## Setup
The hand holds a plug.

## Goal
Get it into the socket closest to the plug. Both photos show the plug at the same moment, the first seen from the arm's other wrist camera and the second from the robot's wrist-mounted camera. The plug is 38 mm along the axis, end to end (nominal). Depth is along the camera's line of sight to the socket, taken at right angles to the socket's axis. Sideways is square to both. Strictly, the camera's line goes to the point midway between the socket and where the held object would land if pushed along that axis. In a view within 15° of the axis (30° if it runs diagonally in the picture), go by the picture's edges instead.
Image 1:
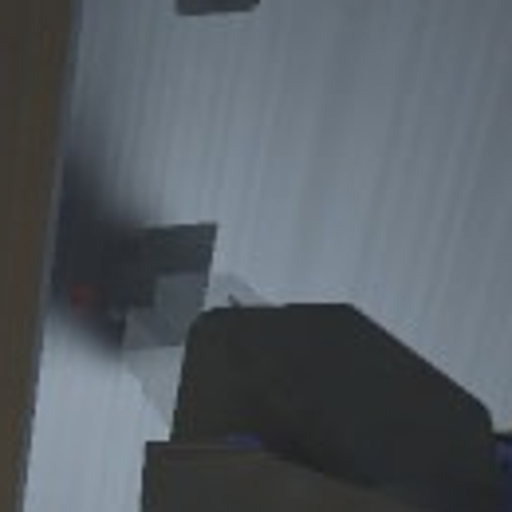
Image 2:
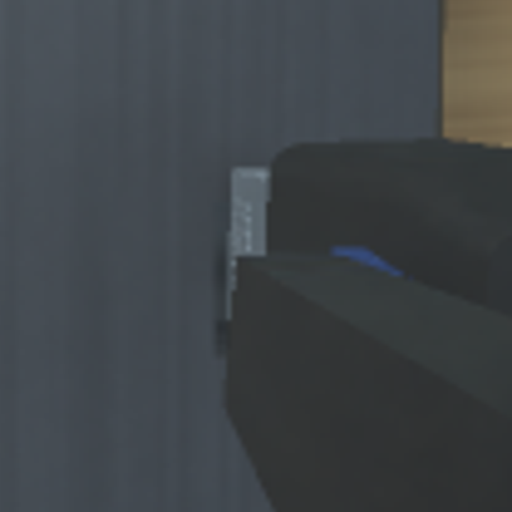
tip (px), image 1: (184, 331)
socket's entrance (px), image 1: (171, 287)
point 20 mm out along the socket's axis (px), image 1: (307, 379)
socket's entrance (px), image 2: (264, 280)
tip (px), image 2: (273, 245)
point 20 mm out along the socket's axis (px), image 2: (337, 331)
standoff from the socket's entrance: 3.0 mm
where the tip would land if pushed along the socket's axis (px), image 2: (263, 239)
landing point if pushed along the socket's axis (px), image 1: (166, 319)

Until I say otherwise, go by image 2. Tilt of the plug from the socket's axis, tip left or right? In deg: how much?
left, 9.3°

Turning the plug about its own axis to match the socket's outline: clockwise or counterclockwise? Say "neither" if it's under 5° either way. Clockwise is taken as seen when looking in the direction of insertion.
neither

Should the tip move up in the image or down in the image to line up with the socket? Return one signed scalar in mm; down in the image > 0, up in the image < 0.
3.2

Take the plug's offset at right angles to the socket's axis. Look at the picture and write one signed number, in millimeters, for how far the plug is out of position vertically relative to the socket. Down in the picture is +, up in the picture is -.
-3.2 mm

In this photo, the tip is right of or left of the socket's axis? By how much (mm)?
left, 0.2 mm
